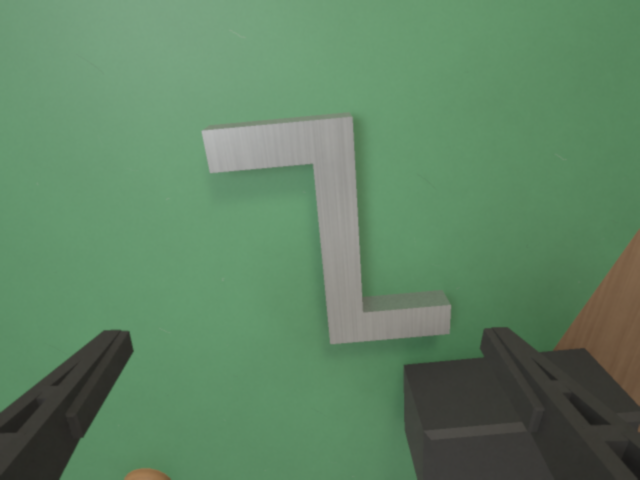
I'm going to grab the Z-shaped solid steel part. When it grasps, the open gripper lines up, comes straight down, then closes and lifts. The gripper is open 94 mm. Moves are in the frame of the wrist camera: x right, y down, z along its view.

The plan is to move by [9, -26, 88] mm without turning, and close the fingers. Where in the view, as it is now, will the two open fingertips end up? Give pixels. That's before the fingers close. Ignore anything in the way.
[233, 242] and [428, 242]

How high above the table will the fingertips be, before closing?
11 mm

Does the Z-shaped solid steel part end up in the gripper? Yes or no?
Yes

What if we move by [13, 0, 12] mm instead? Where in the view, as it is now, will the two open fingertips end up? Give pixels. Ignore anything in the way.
[193, 330] and [507, 328]

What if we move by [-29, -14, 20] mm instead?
[68, 280] and [364, 279]

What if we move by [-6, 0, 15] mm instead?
[137, 328] and [443, 326]
